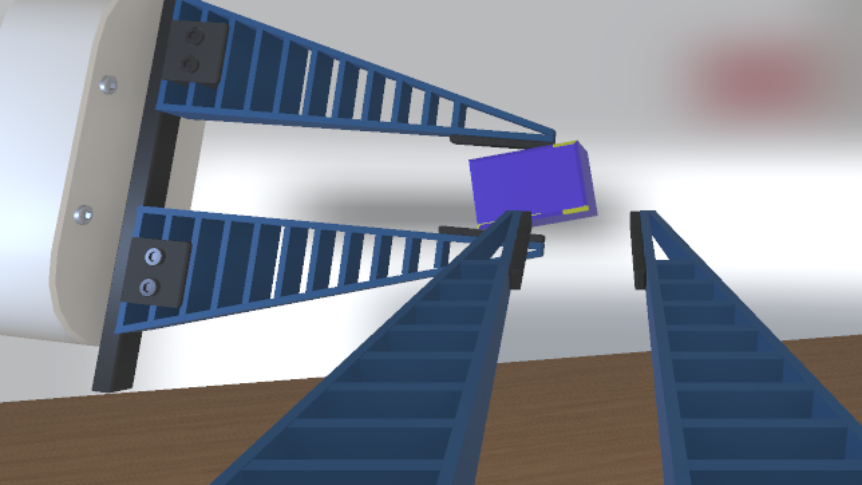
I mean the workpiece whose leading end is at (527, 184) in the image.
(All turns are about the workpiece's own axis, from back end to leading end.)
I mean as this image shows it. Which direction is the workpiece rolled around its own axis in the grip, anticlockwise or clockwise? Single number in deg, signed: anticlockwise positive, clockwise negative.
+14.7
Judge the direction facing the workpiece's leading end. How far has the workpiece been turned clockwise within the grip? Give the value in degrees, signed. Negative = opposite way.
-14.7
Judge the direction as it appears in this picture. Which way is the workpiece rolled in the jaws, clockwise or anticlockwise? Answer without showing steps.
Anticlockwise
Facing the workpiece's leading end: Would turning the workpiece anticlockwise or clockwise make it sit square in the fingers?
Clockwise
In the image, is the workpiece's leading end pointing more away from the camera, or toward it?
Toward
